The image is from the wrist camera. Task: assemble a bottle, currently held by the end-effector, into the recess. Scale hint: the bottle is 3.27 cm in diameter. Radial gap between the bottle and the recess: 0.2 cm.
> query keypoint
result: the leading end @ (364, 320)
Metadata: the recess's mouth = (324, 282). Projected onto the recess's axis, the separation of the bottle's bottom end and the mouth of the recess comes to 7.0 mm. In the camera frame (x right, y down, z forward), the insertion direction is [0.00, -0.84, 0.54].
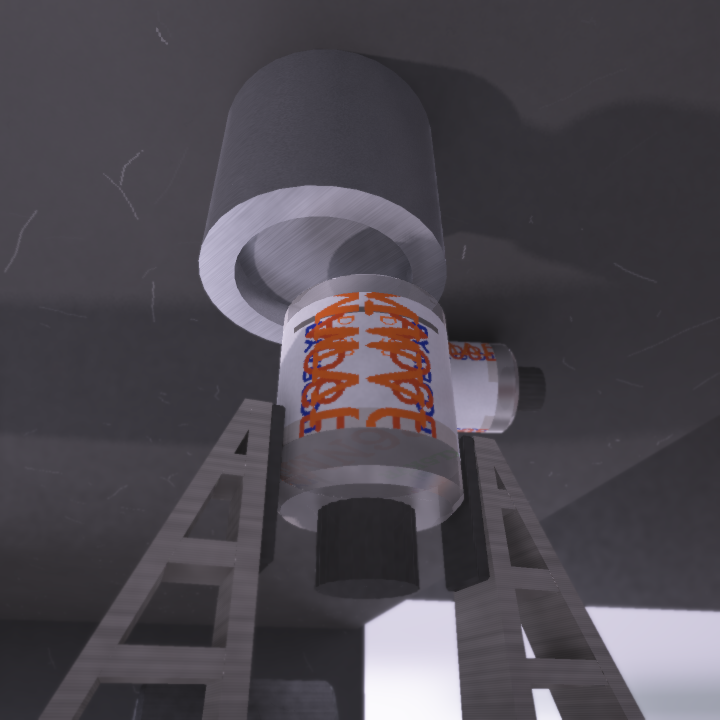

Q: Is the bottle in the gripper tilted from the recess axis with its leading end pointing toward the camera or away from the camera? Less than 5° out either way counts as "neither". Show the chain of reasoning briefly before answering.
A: If it were straight, the bottle would be seen about 53° from end-on
It's seen about 53° from end-on
Its back end leans 53 - 53 = 0°
Answer: neither

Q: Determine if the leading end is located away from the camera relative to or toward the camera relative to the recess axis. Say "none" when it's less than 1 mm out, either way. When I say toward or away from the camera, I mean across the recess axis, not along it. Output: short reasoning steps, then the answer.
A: Leading end at (364, 320), recess at (324, 282)
Gap along the axis ≈ 7.0 mm
Pushed straight in, it lands at (364, 293)
Its miss has a component of 9.8 px away from the camera
Scale that way ≈ 3.07 px/mm
Offset = 9.8 / 3.07 = 3.2 mm
Answer: away

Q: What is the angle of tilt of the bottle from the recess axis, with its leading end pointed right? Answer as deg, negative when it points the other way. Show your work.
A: Leading end at (364, 320)
50 mm back along its center line: (367, 575)
If it were straight, that would be at (367, 575)
The difference has a component of 0.0 px right
At about 6.33 px/mm, that's 0.0 / 6.33 = 0.0 mm
Its back end leans asin(0.0 / 50) = 0° that way
Answer: 0

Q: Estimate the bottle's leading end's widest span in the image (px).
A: 140

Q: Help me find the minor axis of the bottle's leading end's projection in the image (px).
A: 84

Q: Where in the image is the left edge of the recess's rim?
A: (235, 281)

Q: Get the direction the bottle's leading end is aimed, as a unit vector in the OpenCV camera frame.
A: [0.00, -0.84, 0.54]
